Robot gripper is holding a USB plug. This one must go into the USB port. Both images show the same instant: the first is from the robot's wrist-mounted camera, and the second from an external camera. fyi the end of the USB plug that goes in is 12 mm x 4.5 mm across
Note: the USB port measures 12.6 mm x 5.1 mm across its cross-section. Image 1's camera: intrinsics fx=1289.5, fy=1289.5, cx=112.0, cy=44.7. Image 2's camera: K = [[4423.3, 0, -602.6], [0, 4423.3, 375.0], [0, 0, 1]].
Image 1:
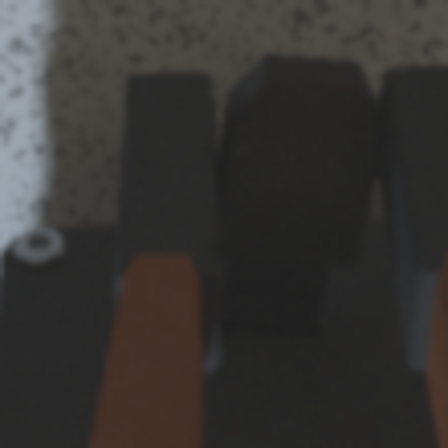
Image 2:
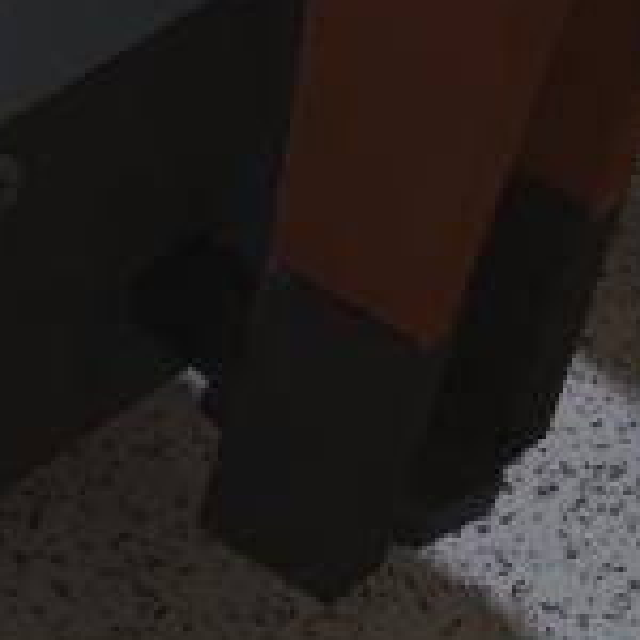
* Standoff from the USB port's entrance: 0.8 mm
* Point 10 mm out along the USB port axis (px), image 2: (252, 321)
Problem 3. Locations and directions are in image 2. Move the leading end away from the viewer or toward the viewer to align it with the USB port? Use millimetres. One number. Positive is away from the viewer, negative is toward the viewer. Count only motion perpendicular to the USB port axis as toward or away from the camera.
-0.5
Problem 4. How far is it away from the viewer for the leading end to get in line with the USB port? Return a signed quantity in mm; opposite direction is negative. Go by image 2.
-0.5
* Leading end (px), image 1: (267, 313)
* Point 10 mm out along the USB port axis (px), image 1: (272, 265)
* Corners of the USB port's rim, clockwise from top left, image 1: (216, 308), (316, 306), (321, 337), (219, 338)
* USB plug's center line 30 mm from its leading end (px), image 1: (303, 121)
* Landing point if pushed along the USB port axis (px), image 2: (169, 274)
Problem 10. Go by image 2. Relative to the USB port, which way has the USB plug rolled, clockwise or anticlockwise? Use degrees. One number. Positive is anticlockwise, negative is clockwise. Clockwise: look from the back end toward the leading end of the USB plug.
-2.5
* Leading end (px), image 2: (175, 278)
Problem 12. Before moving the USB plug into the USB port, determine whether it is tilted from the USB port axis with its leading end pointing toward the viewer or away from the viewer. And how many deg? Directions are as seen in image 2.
Away, 2.0°
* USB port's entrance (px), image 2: (170, 268)
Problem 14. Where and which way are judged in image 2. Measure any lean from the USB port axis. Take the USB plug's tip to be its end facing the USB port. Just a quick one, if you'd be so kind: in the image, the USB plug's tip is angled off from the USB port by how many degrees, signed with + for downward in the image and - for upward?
-5.7°
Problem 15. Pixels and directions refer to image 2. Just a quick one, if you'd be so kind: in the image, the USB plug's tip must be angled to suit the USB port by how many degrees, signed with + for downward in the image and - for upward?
+5.7°
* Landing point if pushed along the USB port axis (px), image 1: (267, 318)
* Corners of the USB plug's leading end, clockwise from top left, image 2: (139, 281), (223, 241), (210, 276), (126, 316)
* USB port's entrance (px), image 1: (268, 322)
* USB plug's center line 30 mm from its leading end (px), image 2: (405, 466)
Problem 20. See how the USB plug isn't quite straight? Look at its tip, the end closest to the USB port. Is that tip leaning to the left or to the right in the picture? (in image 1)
Left
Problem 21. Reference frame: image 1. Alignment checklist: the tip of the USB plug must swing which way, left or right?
right
